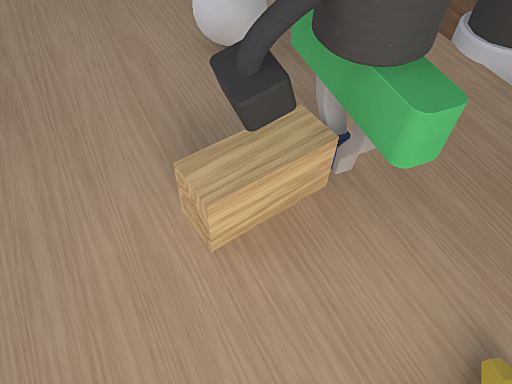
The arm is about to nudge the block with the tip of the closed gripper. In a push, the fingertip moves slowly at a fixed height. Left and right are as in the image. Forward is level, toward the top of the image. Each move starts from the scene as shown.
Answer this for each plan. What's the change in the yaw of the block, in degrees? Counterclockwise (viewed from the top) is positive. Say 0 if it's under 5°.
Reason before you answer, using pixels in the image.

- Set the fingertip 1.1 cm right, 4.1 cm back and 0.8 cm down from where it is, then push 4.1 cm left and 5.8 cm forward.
Center of mass: [257, 175]
Path: [356, 211] to [295, 151]
Looking along the push, its line passes 4.9 cm right of the center of mass.
Pushing on the right turns it counterclockwise.
Answer: 45

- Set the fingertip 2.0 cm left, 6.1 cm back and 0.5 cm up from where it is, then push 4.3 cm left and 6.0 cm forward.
Center of mass: [257, 175]
Path: [318, 222] to [254, 155]
Looking along the push, its line passes 1.2 cm right of the center of mass.
Pushing on the right turns it counterclockwise.
Answer: 55
